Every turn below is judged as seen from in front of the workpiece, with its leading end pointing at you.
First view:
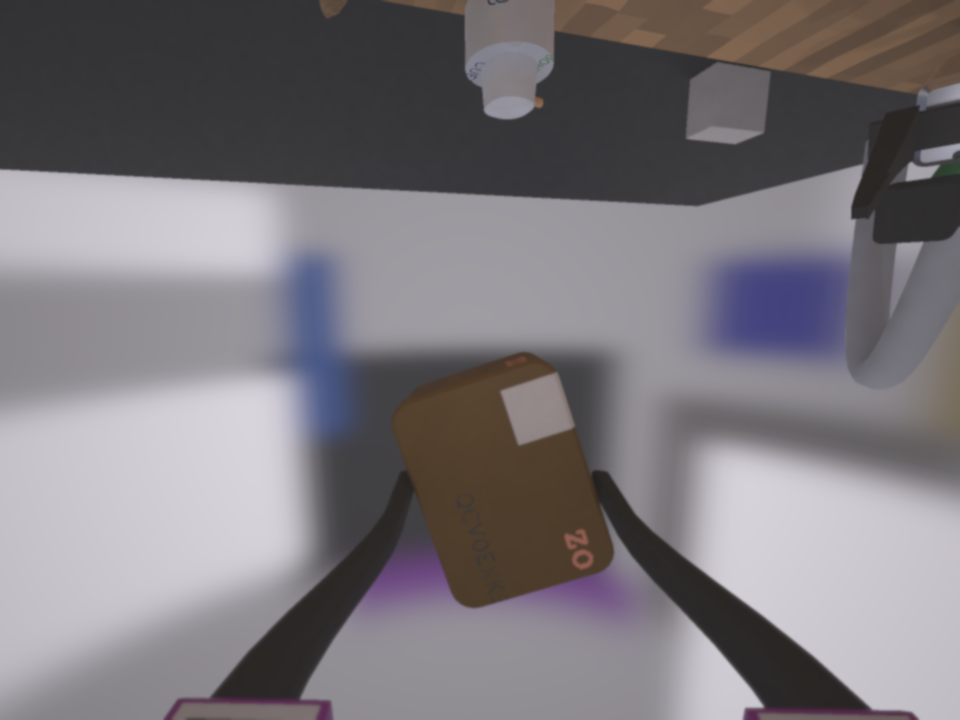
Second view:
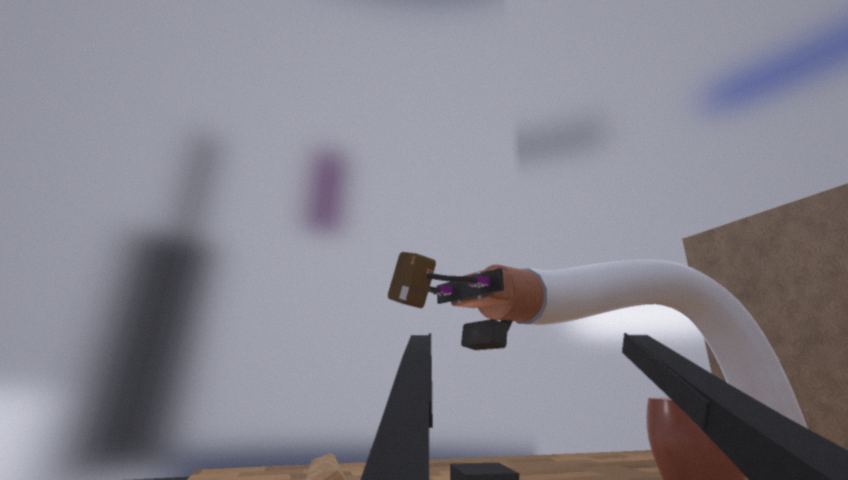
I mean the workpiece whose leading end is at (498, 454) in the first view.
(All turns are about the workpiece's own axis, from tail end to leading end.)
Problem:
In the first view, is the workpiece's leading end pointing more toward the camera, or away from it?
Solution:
Away

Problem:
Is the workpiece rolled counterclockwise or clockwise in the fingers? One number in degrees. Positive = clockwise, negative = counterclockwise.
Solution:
18
